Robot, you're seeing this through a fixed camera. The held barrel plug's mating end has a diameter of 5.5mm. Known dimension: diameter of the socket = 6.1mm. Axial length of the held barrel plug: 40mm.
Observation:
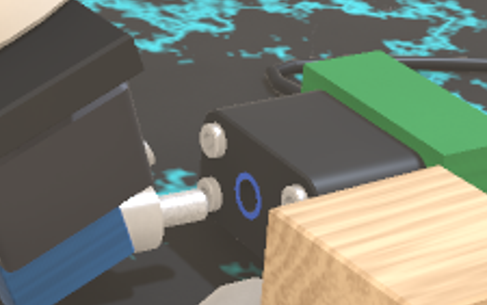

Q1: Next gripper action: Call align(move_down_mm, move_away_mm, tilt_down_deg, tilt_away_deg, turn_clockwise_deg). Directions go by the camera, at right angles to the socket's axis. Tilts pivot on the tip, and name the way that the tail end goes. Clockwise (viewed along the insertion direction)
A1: align(0.3, -0.5, 1, -2, 0)
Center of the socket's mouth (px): (248, 195)
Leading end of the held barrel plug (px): (203, 203)
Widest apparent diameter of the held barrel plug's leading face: 22 px
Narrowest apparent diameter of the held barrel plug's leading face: 10 px
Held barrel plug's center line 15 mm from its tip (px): (126, 218)
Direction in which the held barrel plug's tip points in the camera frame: [0.88, -0.21, 0.43]
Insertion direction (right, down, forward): [0.86, -0.23, 0.46]
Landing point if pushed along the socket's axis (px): (246, 194)
